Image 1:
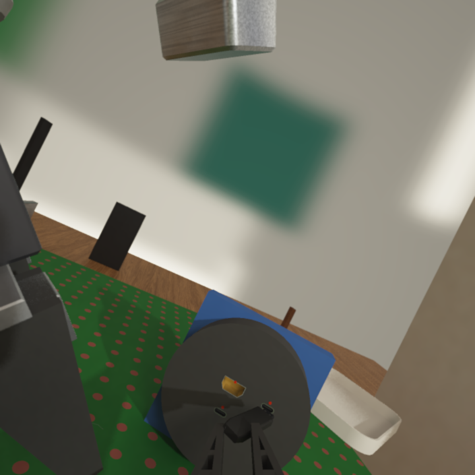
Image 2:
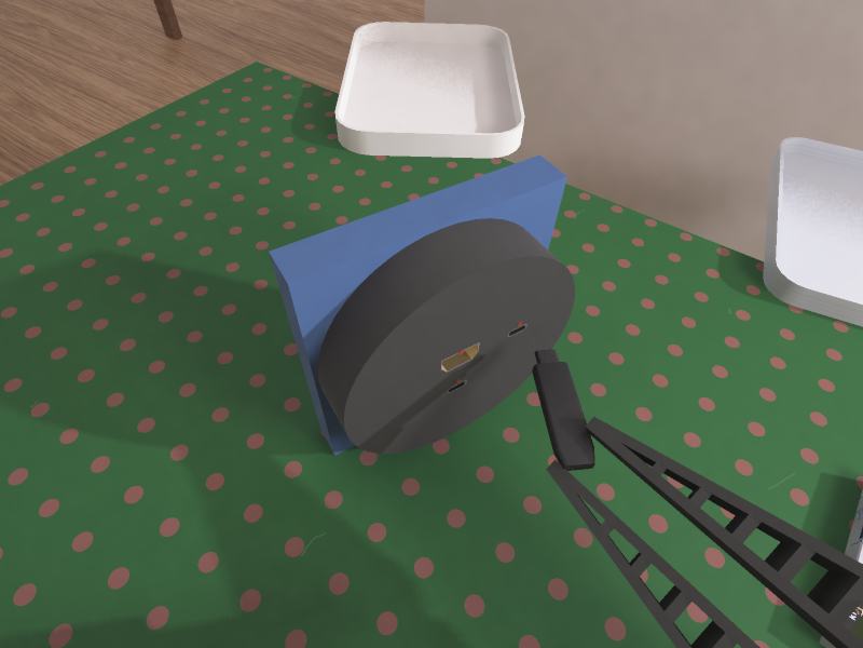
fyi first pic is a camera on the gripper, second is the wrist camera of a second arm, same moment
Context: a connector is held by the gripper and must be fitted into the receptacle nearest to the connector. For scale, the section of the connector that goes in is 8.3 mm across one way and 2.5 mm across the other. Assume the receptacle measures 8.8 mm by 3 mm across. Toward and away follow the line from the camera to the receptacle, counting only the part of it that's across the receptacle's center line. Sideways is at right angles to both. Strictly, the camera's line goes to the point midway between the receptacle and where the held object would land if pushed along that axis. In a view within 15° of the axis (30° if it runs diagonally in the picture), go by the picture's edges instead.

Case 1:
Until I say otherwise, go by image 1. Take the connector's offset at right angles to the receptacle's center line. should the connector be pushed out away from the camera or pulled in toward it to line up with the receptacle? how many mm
pushed out away from the camera, 4.9 mm

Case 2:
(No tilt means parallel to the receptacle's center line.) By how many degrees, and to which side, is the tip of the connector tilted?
24° to the right

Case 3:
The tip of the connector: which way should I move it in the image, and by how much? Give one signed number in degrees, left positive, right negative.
24°

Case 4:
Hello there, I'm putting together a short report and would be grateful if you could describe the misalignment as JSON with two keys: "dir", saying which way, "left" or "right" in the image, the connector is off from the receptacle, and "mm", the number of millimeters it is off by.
{"dir": "right", "mm": 1.4}

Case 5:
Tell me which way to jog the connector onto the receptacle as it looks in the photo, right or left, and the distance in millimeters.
Left, 1.4 millimeters

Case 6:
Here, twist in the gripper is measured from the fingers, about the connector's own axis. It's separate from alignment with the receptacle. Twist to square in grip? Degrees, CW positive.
-31°

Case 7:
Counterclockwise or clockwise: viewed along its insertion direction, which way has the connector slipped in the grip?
It has slipped clockwise in the grip.

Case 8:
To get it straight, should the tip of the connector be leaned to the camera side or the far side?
Lean it 9° to the camera side.

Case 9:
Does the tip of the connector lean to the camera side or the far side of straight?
It leans to the far side, by 9°.
